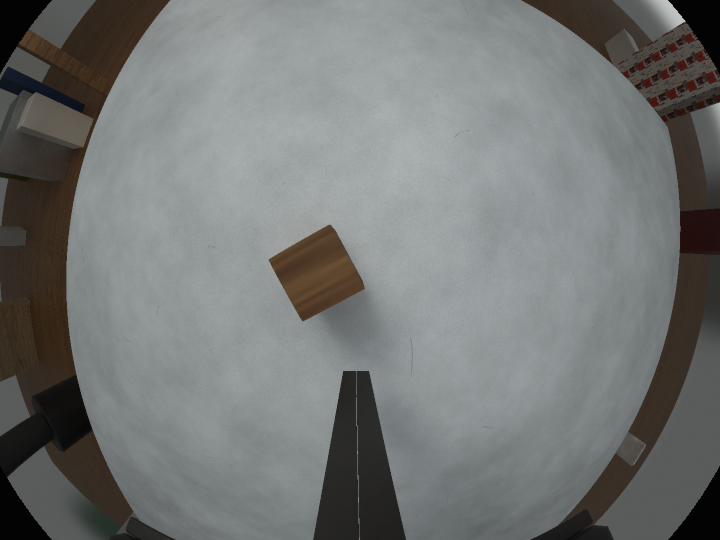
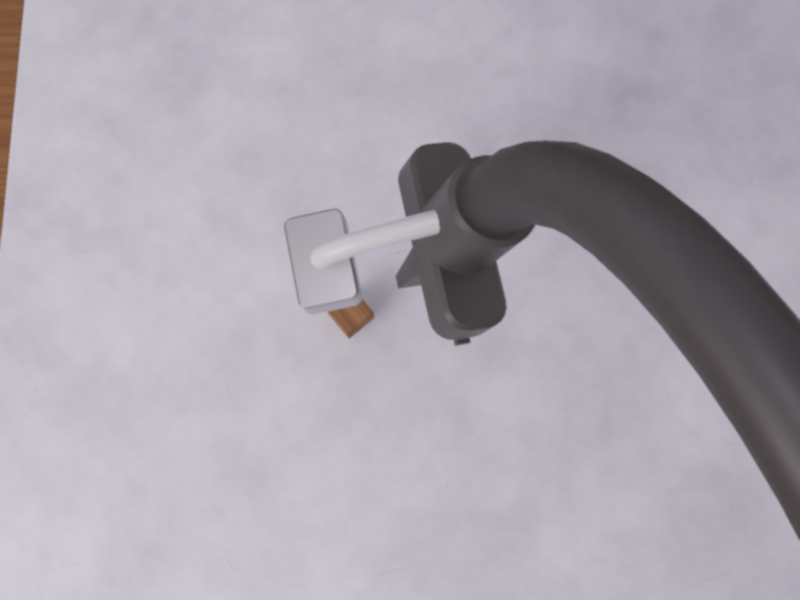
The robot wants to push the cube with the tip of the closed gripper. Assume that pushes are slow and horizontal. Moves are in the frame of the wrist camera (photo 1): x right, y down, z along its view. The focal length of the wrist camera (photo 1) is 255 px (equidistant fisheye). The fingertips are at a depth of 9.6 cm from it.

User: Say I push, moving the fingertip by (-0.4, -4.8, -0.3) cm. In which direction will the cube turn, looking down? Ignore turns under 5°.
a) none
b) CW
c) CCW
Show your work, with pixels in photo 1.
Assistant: The push goes from (356, 384) to (345, 264).
In photo 1, it goes mostly up.
The center of mass is at (320, 271).
The push's line passes right of the center of mass.
Pushing up, right of the center of mass, turns it counterclockwise.
Answer: c

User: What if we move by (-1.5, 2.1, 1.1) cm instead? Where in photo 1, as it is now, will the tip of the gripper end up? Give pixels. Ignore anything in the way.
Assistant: (325, 411)

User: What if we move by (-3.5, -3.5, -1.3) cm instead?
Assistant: (255, 301)

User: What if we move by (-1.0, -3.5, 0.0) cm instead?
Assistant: (330, 299)

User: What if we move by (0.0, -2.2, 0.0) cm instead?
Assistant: (356, 332)

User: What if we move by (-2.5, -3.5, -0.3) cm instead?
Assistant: (289, 298)
